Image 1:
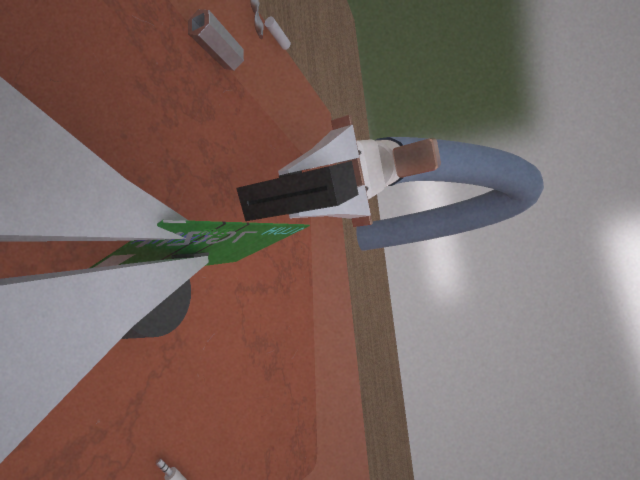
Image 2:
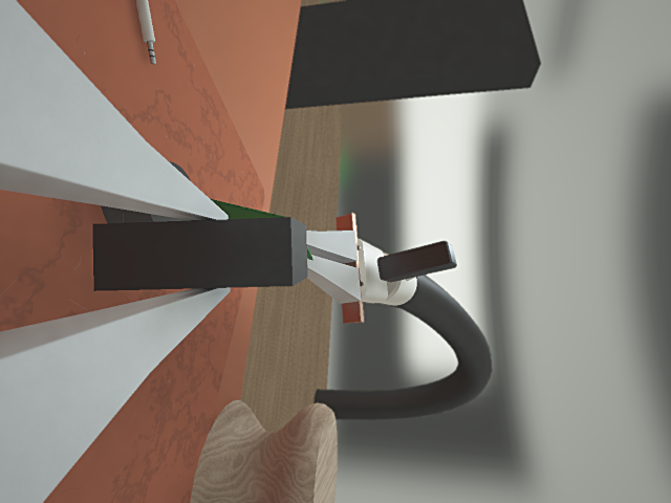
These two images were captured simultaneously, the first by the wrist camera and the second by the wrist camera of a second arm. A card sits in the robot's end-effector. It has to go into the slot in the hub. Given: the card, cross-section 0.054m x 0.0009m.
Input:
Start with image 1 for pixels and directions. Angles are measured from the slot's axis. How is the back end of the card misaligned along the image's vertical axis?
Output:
Tilted up
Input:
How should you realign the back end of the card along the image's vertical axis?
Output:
Tilt it down
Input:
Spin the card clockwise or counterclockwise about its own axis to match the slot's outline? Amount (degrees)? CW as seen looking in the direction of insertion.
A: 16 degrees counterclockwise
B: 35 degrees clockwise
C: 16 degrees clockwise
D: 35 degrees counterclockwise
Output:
C
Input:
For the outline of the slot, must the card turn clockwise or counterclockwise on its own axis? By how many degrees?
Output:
16 degrees clockwise
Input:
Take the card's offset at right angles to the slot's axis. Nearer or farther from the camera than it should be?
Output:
farther
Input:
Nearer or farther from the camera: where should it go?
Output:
nearer
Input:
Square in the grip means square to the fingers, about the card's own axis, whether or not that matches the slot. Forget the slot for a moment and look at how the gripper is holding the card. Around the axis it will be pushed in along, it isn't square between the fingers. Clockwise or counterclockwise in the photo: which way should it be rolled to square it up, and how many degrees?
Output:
clockwise, 19 degrees
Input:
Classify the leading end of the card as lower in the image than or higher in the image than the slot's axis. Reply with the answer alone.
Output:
lower
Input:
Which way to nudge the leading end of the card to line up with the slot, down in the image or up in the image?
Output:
up
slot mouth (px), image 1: [284, 196]
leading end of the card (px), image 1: [270, 244]
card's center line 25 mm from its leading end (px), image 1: [239, 246]
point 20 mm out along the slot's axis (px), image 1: [265, 202]
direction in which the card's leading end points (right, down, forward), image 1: [0.46, -0.01, 0.89]
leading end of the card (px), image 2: [241, 206]
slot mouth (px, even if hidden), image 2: [233, 252]
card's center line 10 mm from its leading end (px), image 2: [247, 214]
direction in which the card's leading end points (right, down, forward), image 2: [-0.06, -0.27, -0.96]
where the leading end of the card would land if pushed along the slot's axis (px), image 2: [225, 200]
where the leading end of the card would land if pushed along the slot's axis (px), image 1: [289, 233]
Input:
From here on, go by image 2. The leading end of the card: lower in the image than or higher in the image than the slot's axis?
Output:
higher
